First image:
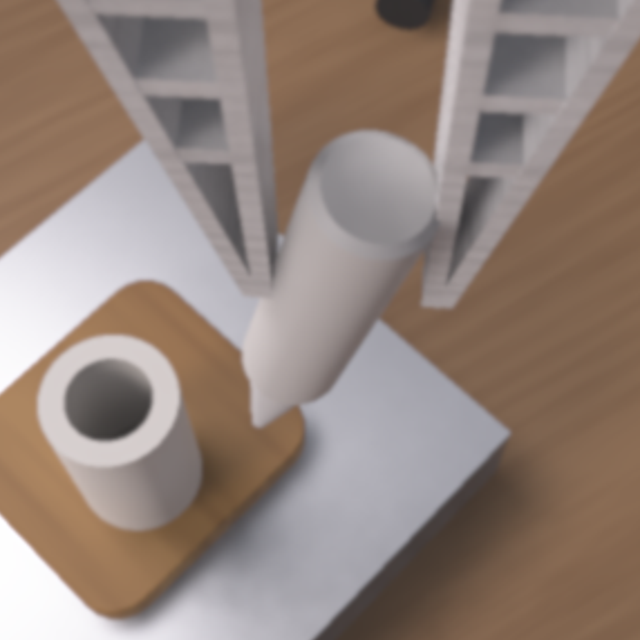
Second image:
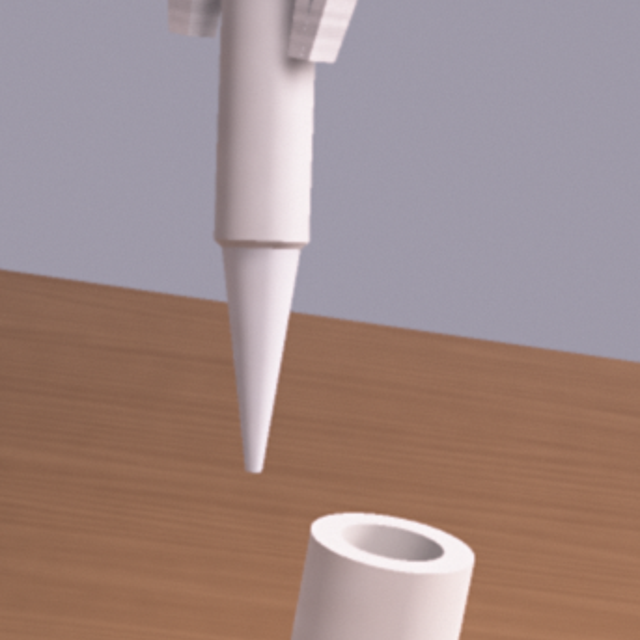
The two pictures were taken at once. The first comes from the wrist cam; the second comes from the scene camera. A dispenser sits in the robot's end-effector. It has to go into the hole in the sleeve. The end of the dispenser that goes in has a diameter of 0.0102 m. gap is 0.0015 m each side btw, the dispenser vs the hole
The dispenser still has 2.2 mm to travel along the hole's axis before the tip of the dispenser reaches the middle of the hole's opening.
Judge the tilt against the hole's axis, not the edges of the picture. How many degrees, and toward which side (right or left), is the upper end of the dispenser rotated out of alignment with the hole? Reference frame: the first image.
9° to the right

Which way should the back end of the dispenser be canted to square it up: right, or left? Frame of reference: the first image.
It should be canted left.

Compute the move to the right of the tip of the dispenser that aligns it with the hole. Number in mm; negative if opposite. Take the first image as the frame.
-20

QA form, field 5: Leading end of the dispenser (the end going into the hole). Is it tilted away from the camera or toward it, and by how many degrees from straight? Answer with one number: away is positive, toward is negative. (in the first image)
9°

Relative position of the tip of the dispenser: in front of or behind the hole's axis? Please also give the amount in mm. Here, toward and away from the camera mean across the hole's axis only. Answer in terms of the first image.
11 mm in front

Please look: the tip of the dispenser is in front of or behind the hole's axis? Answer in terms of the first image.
In front
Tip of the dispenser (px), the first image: (259, 420)
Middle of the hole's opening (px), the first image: (108, 399)
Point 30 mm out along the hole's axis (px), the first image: (68, 312)
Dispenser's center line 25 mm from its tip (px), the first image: (286, 369)
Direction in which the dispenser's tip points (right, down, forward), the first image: [-0.19, 0.32, 0.93]
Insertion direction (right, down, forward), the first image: [0.00, 0.41, 0.91]
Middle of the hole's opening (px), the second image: (392, 542)
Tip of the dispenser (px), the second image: (253, 471)
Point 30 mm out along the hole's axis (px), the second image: (437, 310)
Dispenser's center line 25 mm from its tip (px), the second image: (259, 281)
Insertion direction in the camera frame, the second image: [-0.17, 0.96, 0.21]
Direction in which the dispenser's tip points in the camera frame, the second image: [-0.03, 1.00, 0.05]
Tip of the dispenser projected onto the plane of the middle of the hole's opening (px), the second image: (250, 486)
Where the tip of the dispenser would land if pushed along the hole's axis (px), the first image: (260, 425)
